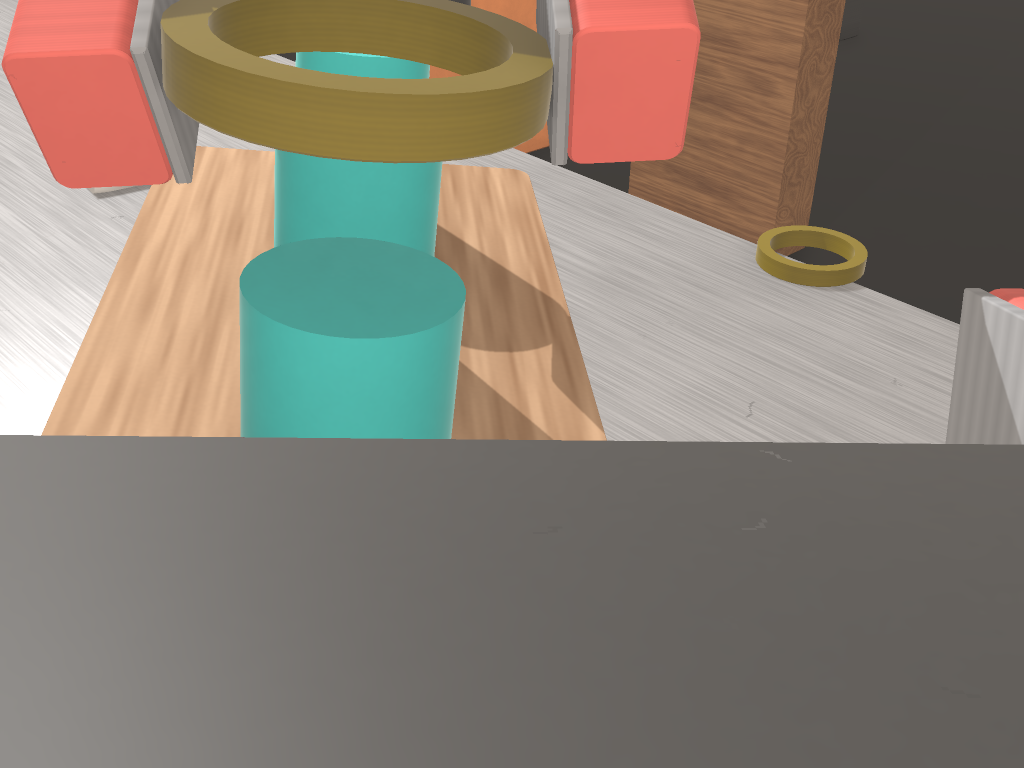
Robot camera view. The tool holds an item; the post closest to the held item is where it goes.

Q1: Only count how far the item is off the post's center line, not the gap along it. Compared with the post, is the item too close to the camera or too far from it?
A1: Too far
